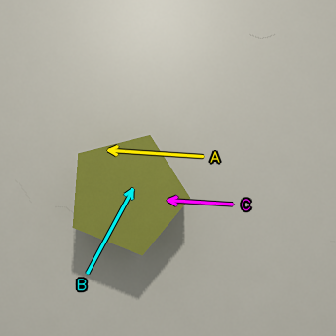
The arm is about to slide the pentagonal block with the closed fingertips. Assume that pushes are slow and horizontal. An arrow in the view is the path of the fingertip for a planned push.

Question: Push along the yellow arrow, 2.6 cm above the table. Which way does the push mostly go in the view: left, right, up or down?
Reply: left

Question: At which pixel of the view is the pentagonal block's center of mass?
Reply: (127, 196)

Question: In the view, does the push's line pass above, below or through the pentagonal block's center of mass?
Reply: Above it

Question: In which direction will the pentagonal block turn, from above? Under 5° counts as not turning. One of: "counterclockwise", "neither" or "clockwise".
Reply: counterclockwise
